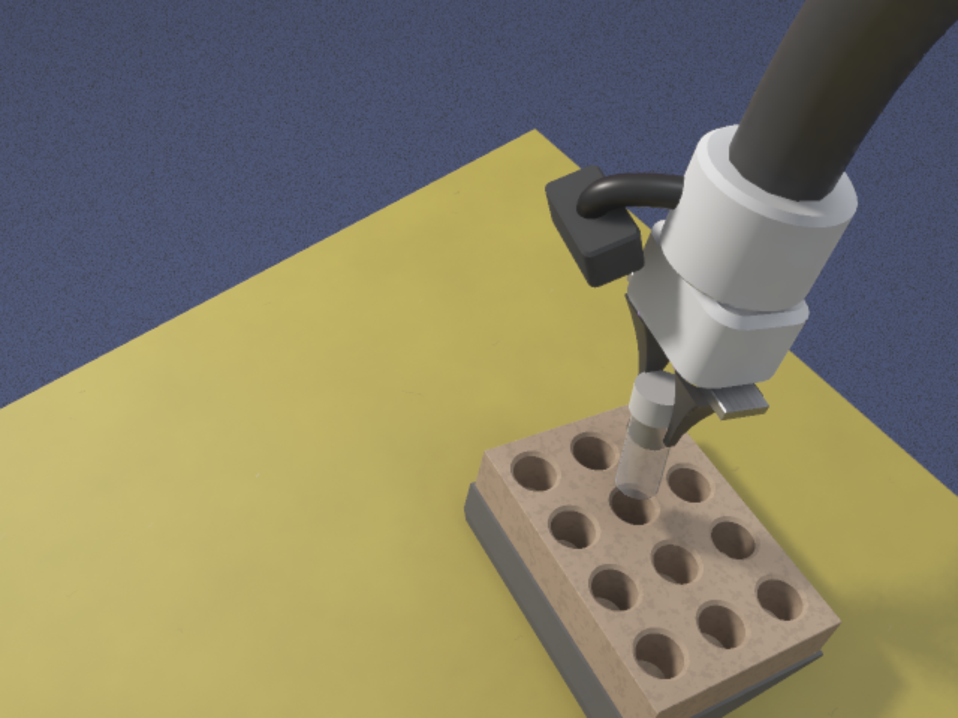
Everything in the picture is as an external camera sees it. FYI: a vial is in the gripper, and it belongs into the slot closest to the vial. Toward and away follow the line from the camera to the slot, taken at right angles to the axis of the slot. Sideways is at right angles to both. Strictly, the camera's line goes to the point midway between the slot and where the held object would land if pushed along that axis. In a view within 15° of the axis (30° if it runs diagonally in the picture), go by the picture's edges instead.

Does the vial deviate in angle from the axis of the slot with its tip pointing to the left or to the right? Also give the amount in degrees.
Right, 7 degrees

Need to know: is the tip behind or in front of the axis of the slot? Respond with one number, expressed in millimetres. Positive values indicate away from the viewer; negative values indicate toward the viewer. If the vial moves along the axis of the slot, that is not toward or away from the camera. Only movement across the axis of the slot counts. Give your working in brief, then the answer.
Tip at (636, 485), slot at (634, 504)
Gap along the axis ≈ 18.4 mm
Pushed straight in, it lands at (627, 506)
Its miss has a component of 5.2 px toward the viewer
Scale that way ≈ 1.45 px/mm
Offset = 5.2 / 1.45 = 3.6 mm
Answer: -3.6

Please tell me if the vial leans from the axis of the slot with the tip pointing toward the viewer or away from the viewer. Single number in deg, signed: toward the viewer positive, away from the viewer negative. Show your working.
If it were straight, the vial would be seen about 42° from end-on
It's seen about 48° from end-on
Its rear end leans 48 - 42 = 6° away from the viewer, so its tip points toward the viewer
Answer: 6

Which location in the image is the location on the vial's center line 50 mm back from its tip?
(656, 410)

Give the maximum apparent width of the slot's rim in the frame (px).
46 px

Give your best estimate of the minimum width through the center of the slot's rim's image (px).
34 px

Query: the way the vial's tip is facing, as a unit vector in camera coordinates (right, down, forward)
[-0.10, 0.80, 0.59]

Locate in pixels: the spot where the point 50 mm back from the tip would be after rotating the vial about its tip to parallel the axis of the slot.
(665, 421)
